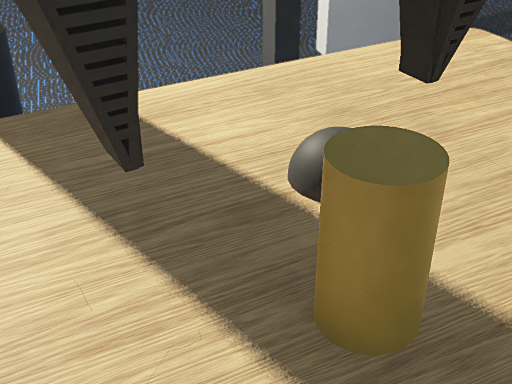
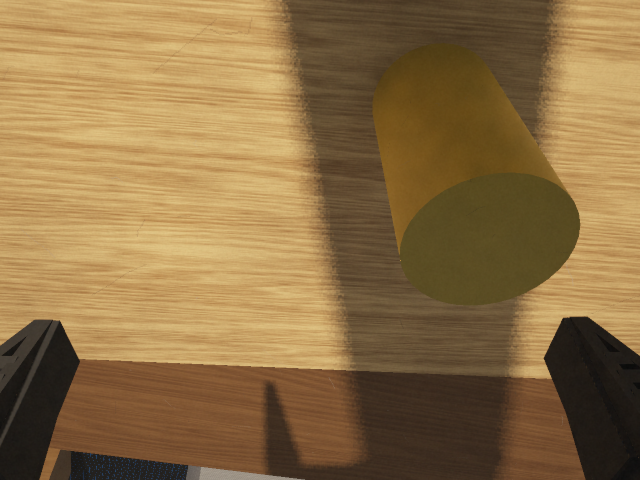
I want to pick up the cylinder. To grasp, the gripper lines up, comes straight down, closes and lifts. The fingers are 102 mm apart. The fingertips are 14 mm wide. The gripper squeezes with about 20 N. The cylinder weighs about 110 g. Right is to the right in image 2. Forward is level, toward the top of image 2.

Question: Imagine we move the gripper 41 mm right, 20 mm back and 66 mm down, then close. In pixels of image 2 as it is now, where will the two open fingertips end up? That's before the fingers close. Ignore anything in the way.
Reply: [282, 219] and [586, 218]

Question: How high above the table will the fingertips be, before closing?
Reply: 41 mm

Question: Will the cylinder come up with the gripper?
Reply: Yes

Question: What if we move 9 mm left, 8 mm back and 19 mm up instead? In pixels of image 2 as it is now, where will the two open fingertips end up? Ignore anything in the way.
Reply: [2, 449] and [529, 444]

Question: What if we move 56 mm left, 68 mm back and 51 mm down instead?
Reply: [26, 346] and [301, 344]

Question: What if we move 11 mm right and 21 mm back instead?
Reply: [143, 395] and [570, 392]

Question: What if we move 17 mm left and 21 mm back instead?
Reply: [26, 398] and [453, 394]

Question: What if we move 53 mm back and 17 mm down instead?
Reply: [146, 404] and [481, 401]
